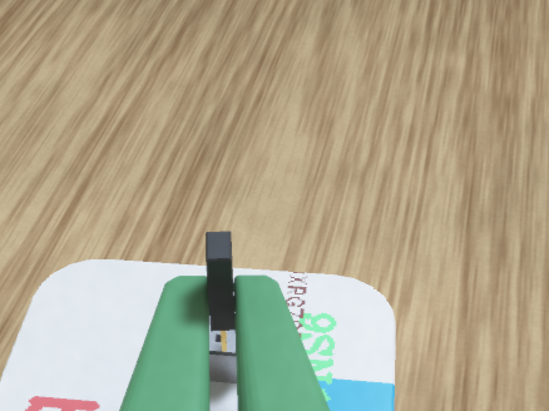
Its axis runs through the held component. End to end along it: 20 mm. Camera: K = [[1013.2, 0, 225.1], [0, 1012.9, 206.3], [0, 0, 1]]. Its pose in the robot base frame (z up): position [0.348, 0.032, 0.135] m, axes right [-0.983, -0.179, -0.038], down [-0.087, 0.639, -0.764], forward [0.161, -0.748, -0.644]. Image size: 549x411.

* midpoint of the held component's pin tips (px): (224, 343)
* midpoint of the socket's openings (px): (221, 332)
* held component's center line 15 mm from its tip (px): (220, 270)
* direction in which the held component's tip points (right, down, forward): [0.04, 0.76, 0.64]
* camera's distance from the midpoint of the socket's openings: 15.7 cm
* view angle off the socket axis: 43°
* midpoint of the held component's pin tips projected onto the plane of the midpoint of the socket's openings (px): (224, 350)
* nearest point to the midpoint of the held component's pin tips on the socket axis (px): (220, 325)
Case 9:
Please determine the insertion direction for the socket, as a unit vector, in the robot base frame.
[0.00, 0.00, -1.00]
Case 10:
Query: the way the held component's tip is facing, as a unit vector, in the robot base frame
[0.00, 0.00, -1.00]
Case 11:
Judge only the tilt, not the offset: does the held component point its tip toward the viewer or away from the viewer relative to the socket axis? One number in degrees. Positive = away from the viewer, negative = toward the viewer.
0
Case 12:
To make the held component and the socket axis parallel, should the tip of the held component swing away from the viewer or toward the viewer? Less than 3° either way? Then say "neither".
neither
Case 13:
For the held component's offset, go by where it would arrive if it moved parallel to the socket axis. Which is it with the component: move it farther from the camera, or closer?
Move it farther from the camera, 3.7 mm.
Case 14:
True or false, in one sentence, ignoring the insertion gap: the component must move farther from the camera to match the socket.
True, it must move farther from the camera.
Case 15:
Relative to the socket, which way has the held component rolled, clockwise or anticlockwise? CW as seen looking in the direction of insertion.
anticlockwise
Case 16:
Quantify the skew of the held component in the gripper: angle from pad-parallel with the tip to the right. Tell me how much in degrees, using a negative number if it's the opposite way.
2
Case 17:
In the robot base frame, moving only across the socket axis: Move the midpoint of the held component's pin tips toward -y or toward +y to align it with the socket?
-y
